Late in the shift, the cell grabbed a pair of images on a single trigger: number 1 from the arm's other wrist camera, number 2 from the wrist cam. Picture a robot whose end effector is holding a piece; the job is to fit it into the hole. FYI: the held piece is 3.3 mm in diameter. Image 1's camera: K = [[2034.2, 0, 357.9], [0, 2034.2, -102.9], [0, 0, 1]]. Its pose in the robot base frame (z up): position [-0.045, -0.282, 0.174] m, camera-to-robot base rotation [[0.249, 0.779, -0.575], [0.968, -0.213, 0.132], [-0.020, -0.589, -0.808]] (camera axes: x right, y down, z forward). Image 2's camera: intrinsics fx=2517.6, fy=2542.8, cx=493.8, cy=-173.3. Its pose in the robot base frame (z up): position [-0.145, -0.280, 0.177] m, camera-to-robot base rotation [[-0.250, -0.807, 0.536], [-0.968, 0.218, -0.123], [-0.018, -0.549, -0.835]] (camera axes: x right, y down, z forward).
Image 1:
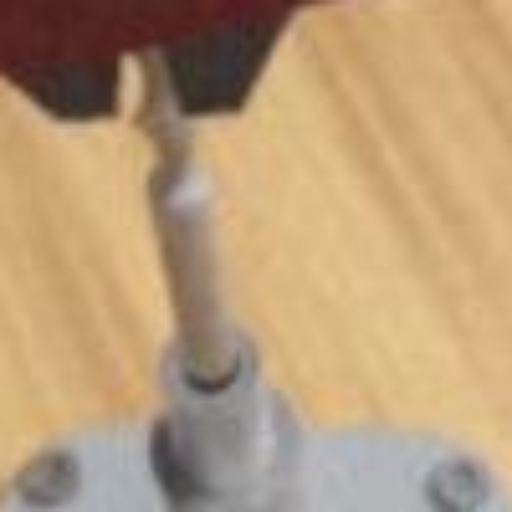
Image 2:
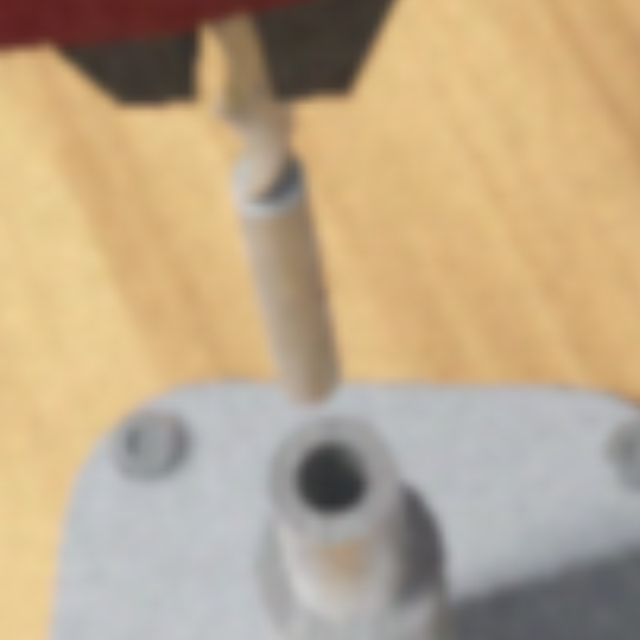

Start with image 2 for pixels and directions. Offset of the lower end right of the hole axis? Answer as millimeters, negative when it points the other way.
0
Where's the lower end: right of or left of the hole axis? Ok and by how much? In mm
0 mm
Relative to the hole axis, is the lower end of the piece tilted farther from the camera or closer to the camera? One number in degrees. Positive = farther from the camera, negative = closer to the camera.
0
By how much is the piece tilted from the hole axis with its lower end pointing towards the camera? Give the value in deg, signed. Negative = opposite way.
0
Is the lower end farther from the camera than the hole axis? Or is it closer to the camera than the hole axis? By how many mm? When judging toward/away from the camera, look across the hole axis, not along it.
3 mm farther
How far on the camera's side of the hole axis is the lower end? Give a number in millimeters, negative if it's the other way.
-3
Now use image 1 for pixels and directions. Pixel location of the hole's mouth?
(209, 365)
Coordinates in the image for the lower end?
(210, 358)
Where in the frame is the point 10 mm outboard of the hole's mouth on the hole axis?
(196, 299)
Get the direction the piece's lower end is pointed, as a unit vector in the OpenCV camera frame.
[0.02, 0.59, 0.81]
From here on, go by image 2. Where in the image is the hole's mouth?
(332, 477)
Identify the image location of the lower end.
(310, 377)
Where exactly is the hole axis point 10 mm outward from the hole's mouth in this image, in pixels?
(318, 408)
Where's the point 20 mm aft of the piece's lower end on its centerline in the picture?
(273, 205)
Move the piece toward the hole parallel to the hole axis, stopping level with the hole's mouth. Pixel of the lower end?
(321, 428)
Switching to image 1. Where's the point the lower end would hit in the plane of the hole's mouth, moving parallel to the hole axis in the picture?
(218, 403)
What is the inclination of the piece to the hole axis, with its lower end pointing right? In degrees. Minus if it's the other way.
0
